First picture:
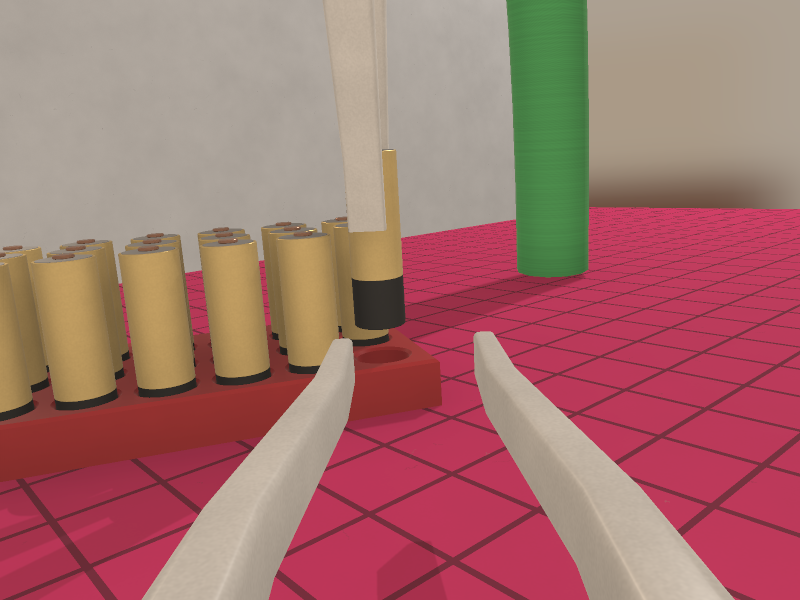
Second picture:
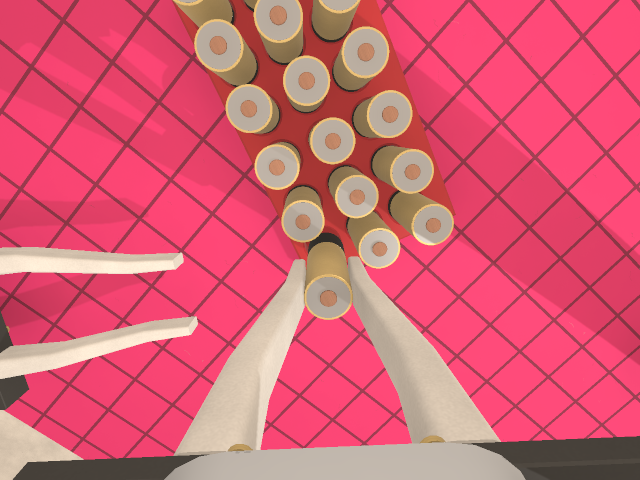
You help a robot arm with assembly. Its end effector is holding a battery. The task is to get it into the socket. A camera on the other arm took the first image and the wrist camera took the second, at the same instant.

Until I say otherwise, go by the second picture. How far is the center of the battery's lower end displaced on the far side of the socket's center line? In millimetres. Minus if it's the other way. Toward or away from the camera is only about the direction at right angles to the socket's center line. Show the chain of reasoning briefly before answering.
The second picture: tip at (325, 249), socket at (322, 244)
The first picture: tip at (380, 323), socket at (382, 354)
Let g be the gap along the axis, d the offset away from the second picture's camera, and s the offset to the right in the second picture
s ≈ 1.6 mm
In the second picture it looks 3.5 mm out along the axis: 0.27 g + 0.96 d - 0.01 s = 3.5
In the first picture it looks 13.0 mm out along the axis: 0.96 g + 0.28 s = 13.0
Solving: g = 13.1 mm, d = 0.0 mm
So: 0.0

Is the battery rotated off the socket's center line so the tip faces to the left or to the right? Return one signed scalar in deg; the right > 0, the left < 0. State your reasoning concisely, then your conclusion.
Tip at (325, 249)
50 mm back along its center line: (327, 280)
If it were straight, that would be at (331, 278)
The difference has a component of 4.4 px to the left
At about 2.11 px/mm, that's 4.4 / 2.11 = 2.1 mm
Its tail end leans asin(2.1 / 50) = 2° that way, so its tip points to the right
So: 2
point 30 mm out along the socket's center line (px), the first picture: (377, 283)
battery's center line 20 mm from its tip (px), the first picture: (377, 276)
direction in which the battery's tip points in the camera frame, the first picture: [0.06, 0.97, 0.24]
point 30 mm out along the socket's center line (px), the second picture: (324, 258)
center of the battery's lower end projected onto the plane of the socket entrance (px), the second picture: (324, 243)
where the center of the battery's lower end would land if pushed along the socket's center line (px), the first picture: (382, 353)

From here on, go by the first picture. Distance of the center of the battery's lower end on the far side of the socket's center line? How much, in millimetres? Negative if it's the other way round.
1.6
